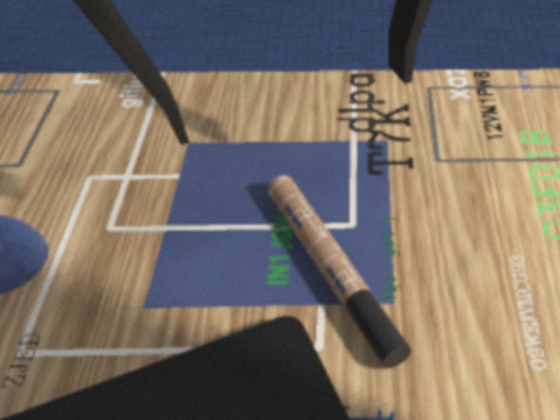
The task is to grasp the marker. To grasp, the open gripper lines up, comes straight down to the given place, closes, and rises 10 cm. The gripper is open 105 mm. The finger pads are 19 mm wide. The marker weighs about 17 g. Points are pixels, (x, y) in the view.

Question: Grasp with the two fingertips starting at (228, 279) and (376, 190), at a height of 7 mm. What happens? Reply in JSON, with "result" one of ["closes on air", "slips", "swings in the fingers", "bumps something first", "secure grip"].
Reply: {"result": "secure grip"}
